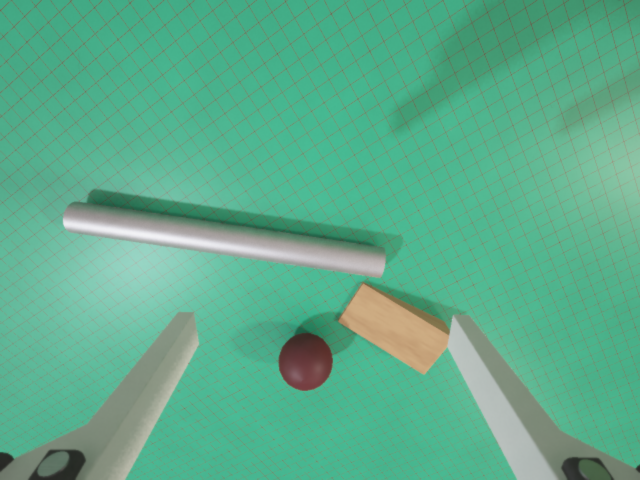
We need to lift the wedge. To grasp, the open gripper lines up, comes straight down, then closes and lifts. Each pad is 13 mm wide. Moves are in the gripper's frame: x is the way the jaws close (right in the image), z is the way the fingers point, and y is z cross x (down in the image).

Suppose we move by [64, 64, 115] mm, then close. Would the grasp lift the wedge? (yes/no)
no
